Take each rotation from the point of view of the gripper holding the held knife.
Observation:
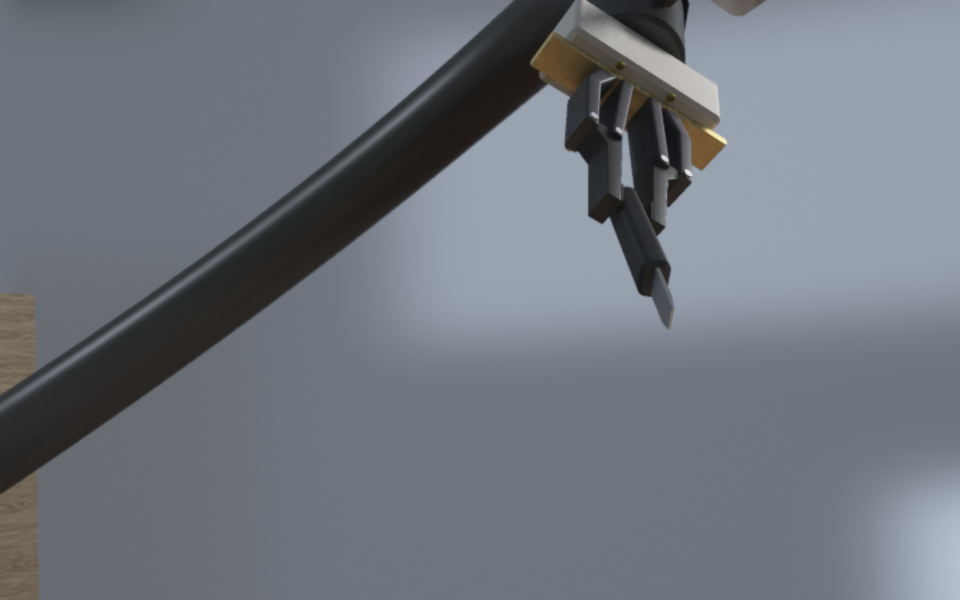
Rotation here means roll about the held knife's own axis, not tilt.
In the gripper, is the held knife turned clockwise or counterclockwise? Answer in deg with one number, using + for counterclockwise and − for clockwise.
-26.8
